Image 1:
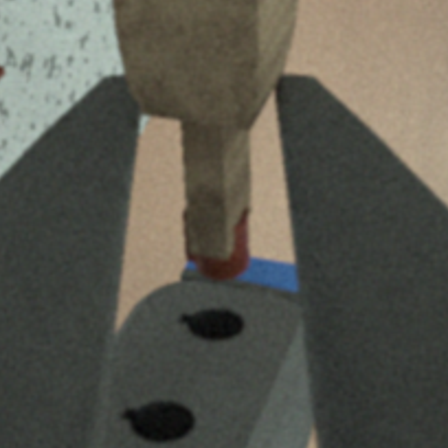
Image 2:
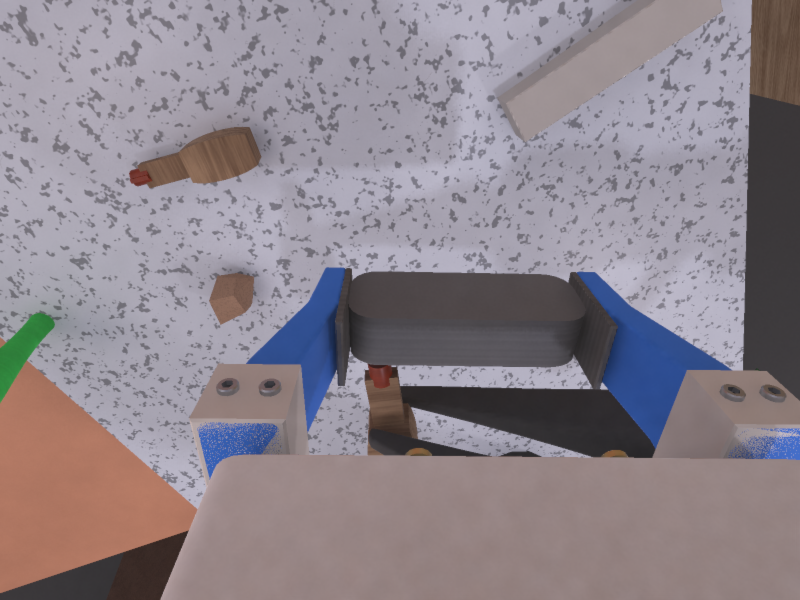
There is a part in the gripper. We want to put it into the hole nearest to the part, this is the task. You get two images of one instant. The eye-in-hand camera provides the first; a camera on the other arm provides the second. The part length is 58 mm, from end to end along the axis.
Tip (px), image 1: (222, 263)
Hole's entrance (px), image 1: (215, 324)
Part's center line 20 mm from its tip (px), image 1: (216, 139)
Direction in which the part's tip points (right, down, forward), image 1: [0.04, 0.87, 0.49]
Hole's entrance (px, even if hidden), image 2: (389, 342)
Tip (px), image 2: (378, 361)
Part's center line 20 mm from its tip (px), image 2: (386, 405)
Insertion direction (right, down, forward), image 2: [0.03, -0.84, -0.54]
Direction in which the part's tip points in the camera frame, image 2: [-0.11, -0.84, -0.53]
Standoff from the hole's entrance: 0.008 m
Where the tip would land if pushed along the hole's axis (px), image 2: (378, 342)
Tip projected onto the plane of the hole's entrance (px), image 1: (222, 311)

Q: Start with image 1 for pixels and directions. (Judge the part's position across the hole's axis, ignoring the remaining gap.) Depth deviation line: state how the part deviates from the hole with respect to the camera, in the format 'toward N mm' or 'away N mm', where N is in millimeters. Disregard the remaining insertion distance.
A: away 3 mm

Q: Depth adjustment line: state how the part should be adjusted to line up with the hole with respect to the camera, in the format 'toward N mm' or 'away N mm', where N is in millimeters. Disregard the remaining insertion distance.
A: toward 3 mm

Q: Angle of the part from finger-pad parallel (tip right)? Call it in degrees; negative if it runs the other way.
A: 2

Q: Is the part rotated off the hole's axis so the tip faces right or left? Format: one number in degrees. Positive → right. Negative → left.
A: 2

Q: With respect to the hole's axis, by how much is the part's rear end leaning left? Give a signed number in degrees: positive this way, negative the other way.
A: 2

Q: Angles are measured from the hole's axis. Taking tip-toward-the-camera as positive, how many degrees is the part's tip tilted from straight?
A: -8 degrees

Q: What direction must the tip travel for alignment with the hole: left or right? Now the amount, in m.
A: 0.001 m left

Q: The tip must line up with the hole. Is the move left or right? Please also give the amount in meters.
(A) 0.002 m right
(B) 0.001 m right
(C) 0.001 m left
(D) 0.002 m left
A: C
